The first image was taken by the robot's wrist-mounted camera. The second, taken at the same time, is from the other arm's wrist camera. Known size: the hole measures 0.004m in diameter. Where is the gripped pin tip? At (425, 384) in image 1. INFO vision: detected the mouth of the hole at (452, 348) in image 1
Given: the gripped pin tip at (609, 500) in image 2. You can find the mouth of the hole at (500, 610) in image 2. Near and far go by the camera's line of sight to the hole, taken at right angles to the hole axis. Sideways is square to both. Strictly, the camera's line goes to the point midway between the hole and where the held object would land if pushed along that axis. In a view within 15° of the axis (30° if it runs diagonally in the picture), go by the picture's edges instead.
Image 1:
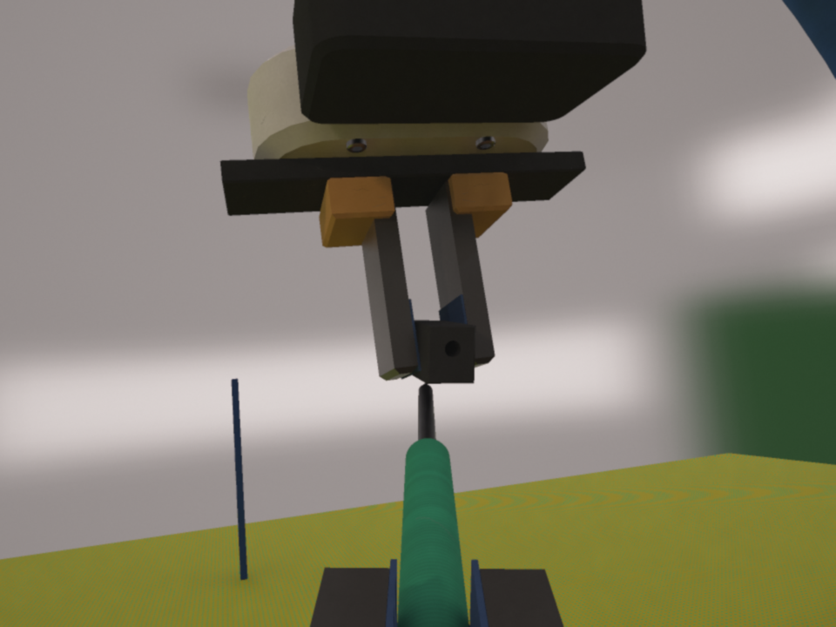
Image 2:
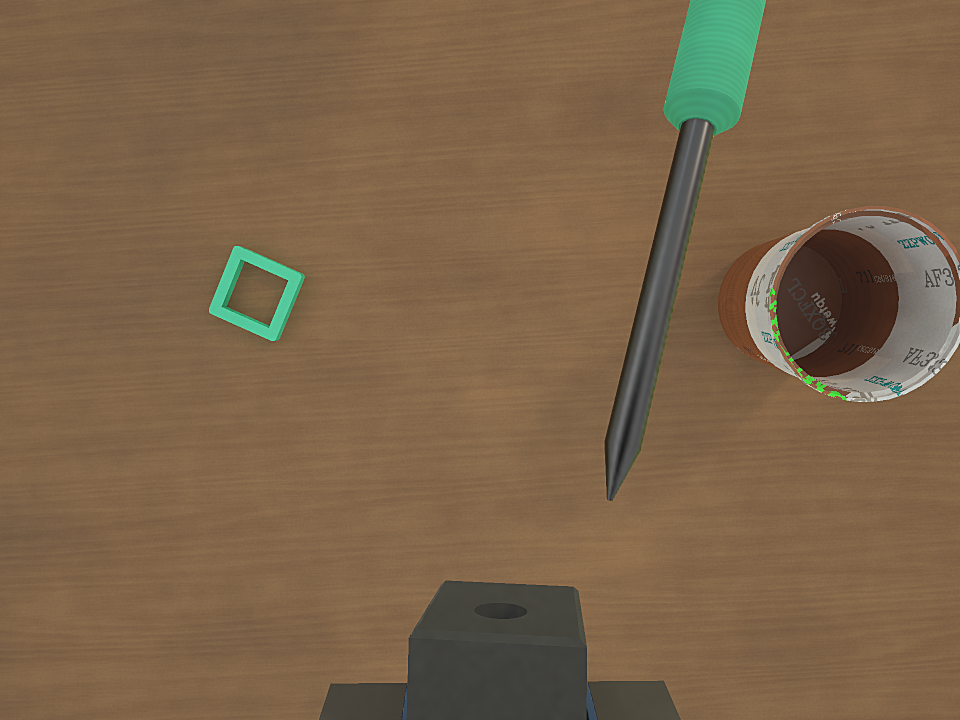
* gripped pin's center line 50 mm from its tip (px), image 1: (428, 496)
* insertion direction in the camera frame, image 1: [-0.24, -0.04, 0.97]
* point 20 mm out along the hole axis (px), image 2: (505, 344)
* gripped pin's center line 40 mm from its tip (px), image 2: (705, 95)
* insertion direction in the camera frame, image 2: [-0.02, 1.00, -0.06]
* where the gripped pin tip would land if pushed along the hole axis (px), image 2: (608, 590)
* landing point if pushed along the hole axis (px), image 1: (417, 379)
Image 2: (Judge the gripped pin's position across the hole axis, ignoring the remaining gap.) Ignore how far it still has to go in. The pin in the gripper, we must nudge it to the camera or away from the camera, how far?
To the camera, 7.4 mm.
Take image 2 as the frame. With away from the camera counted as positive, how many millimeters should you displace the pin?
-7.4 mm
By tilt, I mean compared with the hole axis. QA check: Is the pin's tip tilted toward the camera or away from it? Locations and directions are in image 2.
The tip is tilted 10.5° toward the camera.
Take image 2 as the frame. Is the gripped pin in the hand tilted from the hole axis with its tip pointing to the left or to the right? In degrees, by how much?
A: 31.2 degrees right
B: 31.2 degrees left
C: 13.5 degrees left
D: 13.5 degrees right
C
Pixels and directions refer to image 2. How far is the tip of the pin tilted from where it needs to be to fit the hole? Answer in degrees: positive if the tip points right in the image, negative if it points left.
-13.5°
